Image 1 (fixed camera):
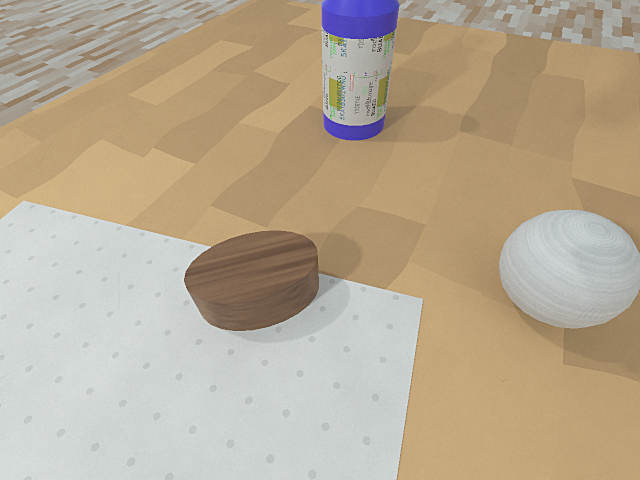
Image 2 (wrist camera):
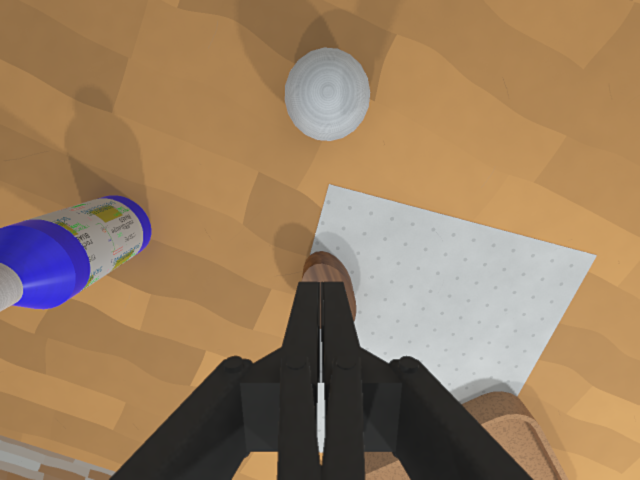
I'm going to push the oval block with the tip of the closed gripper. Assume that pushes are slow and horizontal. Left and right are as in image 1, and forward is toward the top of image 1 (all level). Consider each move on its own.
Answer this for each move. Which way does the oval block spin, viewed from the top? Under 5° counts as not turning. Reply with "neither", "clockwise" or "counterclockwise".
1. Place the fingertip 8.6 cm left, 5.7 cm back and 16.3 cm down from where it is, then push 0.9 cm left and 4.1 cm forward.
clockwise
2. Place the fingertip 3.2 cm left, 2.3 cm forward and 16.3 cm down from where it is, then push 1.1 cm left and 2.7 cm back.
clockwise
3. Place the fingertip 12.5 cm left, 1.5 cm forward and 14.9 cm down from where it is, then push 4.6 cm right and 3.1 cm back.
counterclockwise
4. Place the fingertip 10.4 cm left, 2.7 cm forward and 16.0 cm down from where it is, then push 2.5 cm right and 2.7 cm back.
neither
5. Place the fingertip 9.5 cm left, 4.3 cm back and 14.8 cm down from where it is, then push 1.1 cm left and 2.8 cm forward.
clockwise
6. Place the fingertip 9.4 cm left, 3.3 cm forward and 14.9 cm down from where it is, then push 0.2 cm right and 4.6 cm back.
counterclockwise
